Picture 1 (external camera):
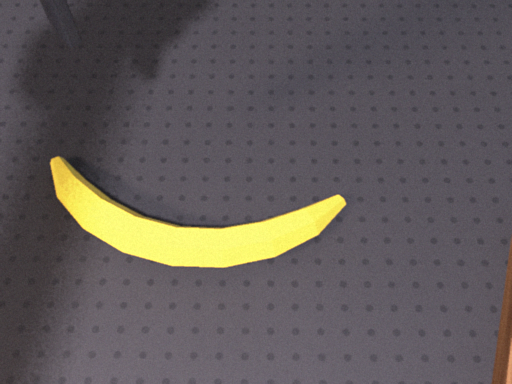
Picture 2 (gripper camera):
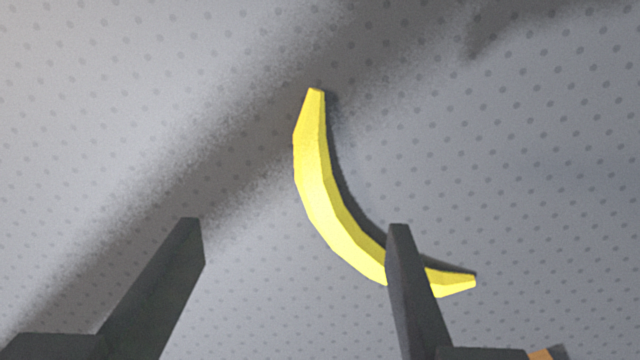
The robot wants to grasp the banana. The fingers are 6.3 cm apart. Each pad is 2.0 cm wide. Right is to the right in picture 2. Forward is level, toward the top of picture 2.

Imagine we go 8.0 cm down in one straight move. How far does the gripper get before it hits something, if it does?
All the way
